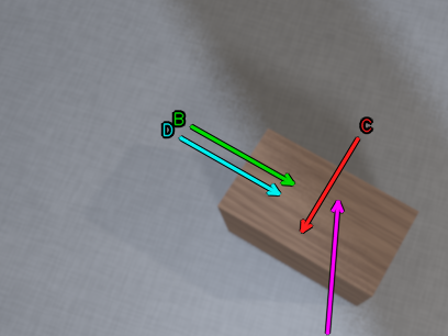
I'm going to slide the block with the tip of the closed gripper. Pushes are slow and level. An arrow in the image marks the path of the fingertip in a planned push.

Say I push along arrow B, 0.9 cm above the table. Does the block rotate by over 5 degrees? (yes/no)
yes
